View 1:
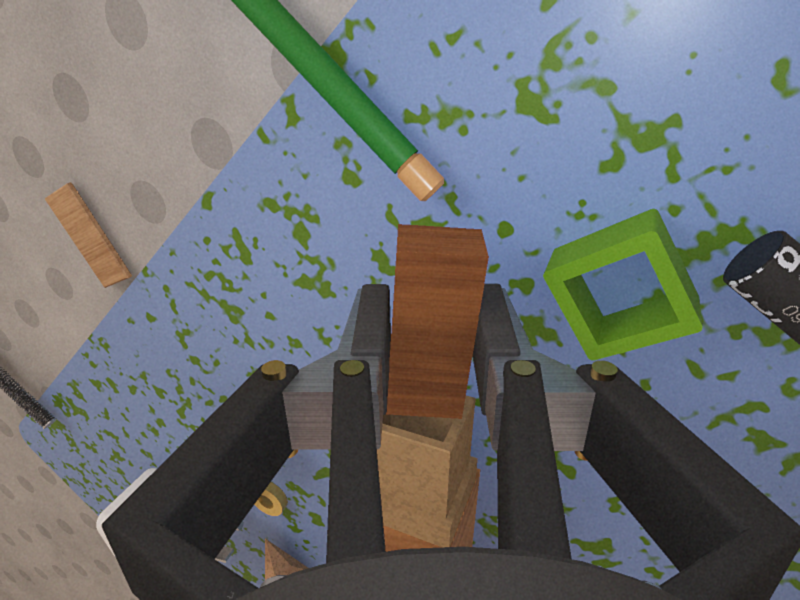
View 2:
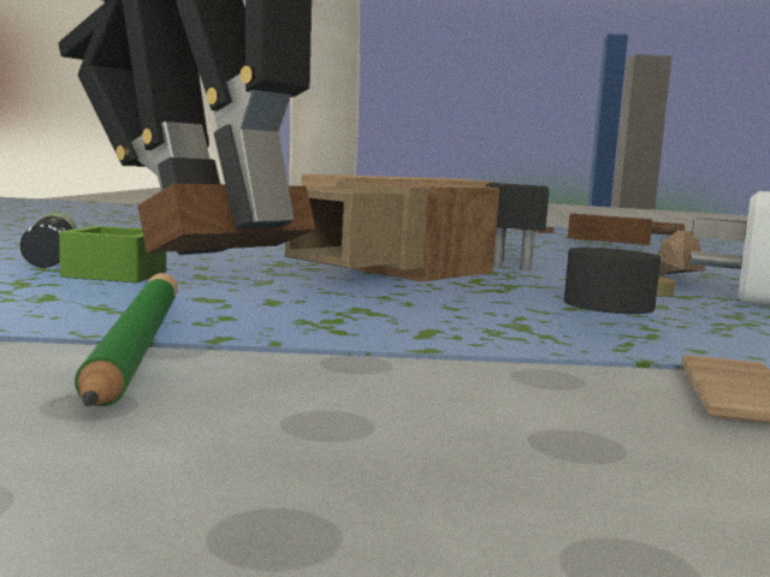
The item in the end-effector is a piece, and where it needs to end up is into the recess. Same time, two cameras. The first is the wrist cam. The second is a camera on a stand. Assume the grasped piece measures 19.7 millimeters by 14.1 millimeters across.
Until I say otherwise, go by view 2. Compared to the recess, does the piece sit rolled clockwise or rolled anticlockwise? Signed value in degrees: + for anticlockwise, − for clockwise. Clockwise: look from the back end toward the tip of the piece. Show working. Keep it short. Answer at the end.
Across its tip, its midline runs from [286, 195] to [295, 238]
Matched to the recess, that would run from [292, 194] to [290, 238]
So it's rolled about 22° anticlockwise
Final answer: 22
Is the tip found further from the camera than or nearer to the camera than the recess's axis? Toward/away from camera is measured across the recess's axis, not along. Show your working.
View 2: tip at [291, 216], recess at [316, 226]
View 1: tip at [423, 398], recess at [414, 408]
Let g be the gap along the axis, d the offset away from view 2's camera, and s the offset downward in view 2
s ≈ -3.4 mm
In view 2 it looks 7.7 mm out along the axis: 0.7 g + 0.71 d + 0.01 s = 7.7
In view 1 it looks 2.4 mm across the axis (right is positive): 0.97 d + 0.25 s = 2.4
Solving: g = 7.7 mm, d = 3.4 mm
Final answer: further
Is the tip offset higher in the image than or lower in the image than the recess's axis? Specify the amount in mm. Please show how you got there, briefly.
Tip at [291, 216], recess at [316, 226]
Gap along the axis ≈ 7.7 mm
Pushed straight in, it lands at [308, 216]
Its miss has a component of 10.5 px toward the top of the picture
Scale that way ≈ 3.09 px/mm
Offset = 10.5 / 3.09 = 3.4 mm
Final answer: 3.4 mm higher
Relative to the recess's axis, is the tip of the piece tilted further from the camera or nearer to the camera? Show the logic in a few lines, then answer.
If it were straight, the piece would be seen about 46° from end-on
It's seen about 50° from end-on
Its back end leans 50 - 46 = 4° further from the camera, so its tip points nearer to the camera
Final answer: nearer
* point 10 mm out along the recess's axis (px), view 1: [415, 381]
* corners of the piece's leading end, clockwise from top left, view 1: [388, 378], [458, 383], [461, 418], [386, 414]
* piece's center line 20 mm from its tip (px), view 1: [430, 338]
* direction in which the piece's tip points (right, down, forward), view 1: [-0.05, 0.84, 0.53]
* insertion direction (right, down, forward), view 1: [0.01, 0.86, 0.51]
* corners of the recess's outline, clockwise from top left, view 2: [291, 195], [344, 201], [341, 258], [289, 249]
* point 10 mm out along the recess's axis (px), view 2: [293, 227]
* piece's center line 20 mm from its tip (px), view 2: [240, 217]
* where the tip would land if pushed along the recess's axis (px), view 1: [423, 419]
